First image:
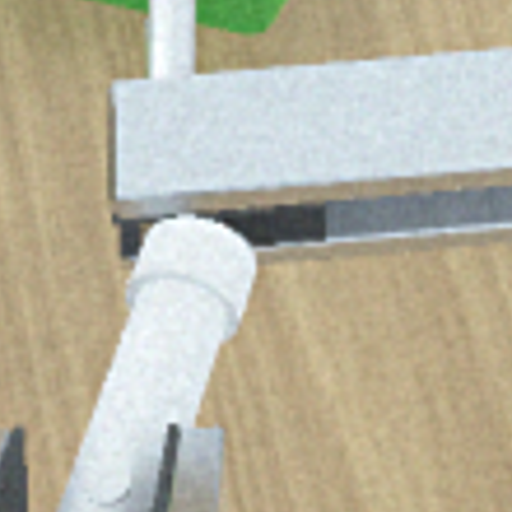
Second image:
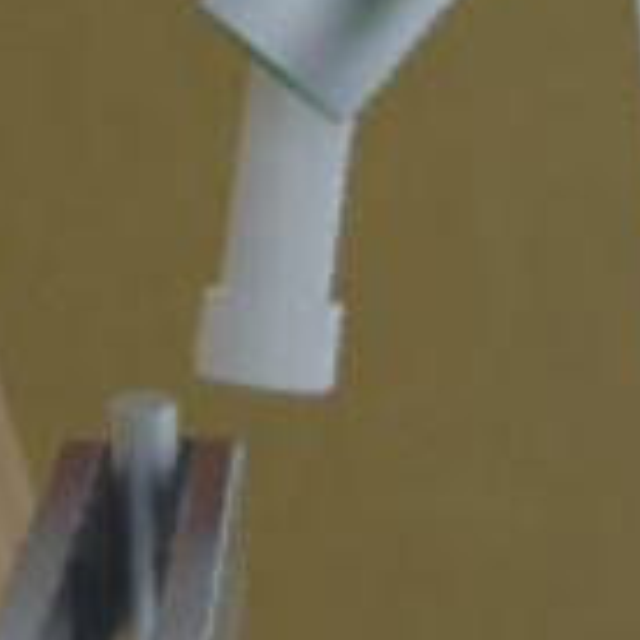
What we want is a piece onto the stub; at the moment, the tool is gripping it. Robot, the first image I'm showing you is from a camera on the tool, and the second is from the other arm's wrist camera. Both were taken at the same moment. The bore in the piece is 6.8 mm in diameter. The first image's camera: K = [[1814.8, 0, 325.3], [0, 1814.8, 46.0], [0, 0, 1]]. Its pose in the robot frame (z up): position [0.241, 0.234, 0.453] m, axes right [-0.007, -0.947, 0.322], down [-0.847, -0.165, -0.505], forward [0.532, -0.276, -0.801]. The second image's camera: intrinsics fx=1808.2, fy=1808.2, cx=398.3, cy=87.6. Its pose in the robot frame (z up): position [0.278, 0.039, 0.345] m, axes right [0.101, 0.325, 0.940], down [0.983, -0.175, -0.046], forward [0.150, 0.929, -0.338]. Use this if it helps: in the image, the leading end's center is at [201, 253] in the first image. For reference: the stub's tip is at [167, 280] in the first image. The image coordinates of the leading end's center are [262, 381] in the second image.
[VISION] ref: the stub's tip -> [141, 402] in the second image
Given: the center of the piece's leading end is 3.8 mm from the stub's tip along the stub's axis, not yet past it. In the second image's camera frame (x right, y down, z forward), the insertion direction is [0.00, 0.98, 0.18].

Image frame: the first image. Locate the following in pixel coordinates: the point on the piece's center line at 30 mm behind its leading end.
[122, 481]
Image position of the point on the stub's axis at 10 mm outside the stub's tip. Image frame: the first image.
[166, 355]
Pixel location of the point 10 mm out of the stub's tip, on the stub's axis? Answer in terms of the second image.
[138, 303]
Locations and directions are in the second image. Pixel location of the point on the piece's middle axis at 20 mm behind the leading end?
[290, 170]
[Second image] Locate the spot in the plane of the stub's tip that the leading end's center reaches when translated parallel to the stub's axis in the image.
[262, 420]
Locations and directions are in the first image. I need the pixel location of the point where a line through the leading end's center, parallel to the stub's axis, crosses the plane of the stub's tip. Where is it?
[201, 224]
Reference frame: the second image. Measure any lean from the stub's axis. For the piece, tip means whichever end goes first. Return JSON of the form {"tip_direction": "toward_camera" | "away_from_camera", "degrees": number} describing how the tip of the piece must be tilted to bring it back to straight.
{"tip_direction": "away_from_camera", "degrees": 14}
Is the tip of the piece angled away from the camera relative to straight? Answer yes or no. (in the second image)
no
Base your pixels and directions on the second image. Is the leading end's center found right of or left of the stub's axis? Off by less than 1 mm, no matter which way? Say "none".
right
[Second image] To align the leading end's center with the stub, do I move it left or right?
left
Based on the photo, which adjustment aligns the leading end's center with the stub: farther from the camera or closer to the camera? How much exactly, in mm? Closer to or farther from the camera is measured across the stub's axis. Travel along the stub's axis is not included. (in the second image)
farther, 6 mm
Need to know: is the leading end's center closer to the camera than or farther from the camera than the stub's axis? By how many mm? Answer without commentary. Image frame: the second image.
closer, 6 mm
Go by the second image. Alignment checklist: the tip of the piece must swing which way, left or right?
right
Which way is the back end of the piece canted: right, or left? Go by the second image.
It's canted right.
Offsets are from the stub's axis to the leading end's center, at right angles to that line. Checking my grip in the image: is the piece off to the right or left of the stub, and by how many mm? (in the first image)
Right, 4 mm
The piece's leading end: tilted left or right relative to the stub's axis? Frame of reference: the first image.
right
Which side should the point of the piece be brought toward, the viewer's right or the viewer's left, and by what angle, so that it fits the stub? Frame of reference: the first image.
The viewer's left, 15°
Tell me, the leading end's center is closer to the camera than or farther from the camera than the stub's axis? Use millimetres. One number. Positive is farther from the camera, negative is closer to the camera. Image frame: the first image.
-12
